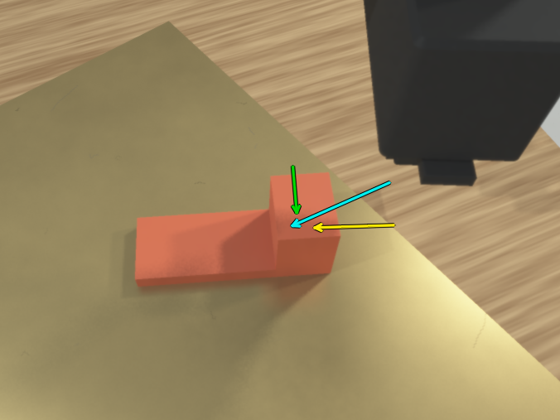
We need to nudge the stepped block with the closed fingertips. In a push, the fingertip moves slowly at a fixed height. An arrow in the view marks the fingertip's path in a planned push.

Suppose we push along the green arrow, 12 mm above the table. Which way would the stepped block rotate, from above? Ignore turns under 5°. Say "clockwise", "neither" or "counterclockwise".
clockwise

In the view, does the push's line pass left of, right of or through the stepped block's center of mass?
Right of it

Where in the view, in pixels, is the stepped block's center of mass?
(266, 233)

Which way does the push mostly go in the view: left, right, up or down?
down

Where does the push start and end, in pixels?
From (292, 166) to (296, 212)
